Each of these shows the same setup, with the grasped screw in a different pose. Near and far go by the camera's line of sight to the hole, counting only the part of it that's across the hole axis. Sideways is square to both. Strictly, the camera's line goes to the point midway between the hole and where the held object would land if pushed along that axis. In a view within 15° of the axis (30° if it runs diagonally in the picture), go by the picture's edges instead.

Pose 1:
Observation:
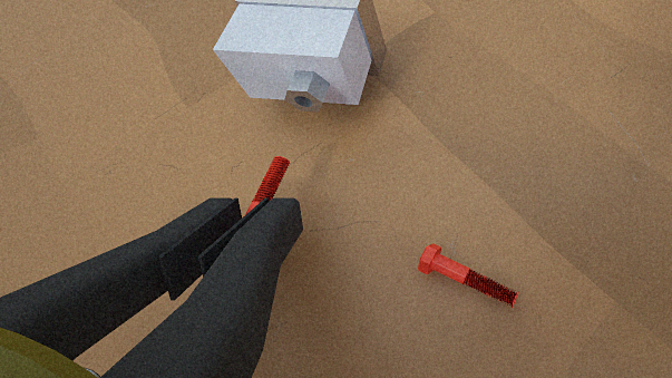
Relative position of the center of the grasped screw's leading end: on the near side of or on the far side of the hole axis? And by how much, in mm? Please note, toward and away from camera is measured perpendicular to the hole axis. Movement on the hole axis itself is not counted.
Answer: far side, 7 mm
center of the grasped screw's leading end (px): (282, 159)
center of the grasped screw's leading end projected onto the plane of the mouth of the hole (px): (301, 111)

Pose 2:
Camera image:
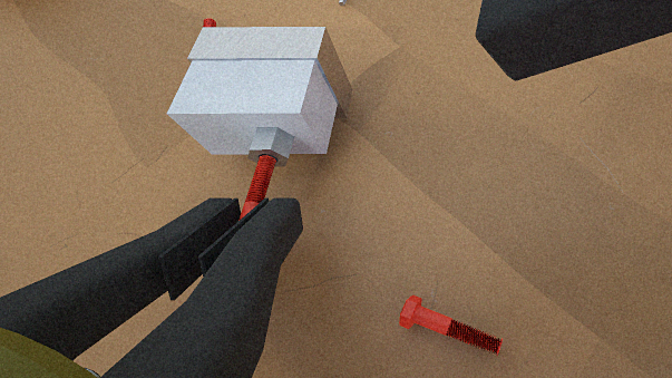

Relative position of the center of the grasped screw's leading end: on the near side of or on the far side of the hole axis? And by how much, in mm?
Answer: 0 mm
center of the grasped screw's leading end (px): (267, 159)
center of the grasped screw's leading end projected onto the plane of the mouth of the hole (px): (268, 158)

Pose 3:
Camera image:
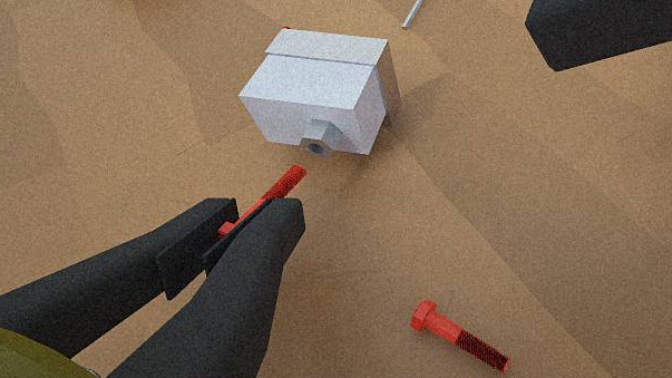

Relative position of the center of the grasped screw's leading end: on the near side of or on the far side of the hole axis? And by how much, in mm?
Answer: 0 mm
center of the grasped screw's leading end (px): (300, 169)
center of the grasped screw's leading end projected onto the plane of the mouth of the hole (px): (312, 146)
